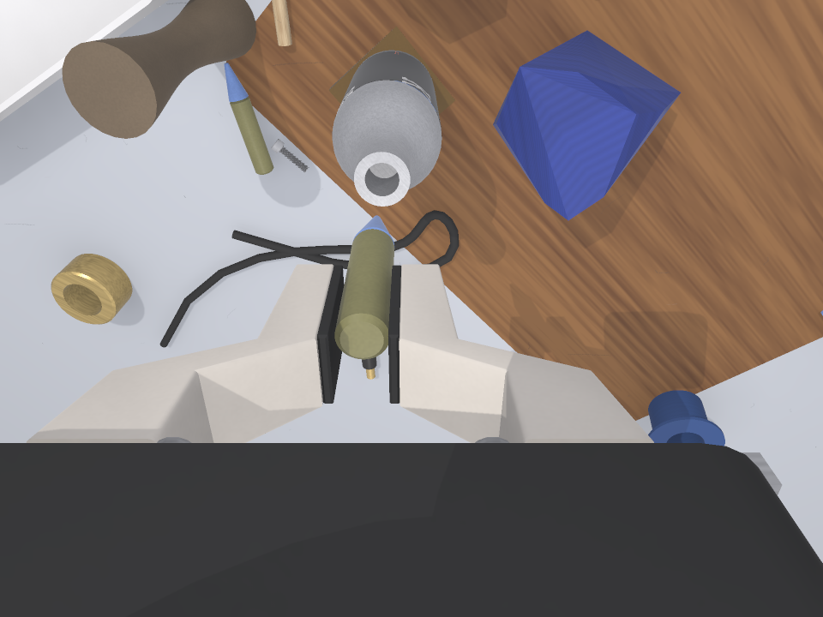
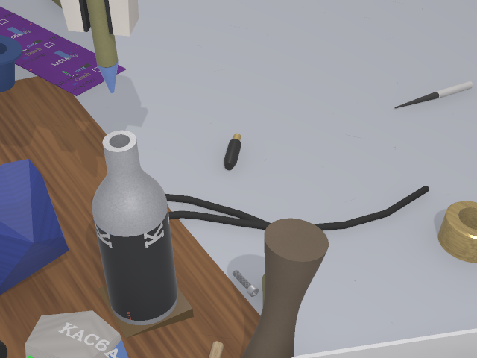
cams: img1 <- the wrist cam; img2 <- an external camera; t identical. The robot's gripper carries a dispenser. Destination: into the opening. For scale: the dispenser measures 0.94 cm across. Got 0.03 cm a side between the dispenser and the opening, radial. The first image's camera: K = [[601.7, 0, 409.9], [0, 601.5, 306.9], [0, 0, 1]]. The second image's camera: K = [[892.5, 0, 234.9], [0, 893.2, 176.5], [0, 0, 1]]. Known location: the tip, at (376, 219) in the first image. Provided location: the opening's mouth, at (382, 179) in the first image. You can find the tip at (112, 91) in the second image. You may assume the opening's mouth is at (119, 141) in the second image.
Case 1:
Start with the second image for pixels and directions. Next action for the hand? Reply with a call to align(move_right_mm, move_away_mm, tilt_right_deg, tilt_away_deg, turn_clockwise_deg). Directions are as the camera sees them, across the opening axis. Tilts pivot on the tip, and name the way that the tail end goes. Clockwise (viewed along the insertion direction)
align(-0.1, 0.0, 0, 0, 0)
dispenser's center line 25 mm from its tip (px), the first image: (371, 264)
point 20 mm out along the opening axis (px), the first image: (378, 205)
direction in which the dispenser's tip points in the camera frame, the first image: [0.00, -0.51, 0.86]
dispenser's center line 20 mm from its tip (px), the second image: (106, 55)
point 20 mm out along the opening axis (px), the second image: (114, 107)
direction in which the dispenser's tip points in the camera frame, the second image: [0.03, 0.74, 0.67]
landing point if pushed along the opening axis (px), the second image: (119, 140)
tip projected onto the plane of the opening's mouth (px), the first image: (381, 180)
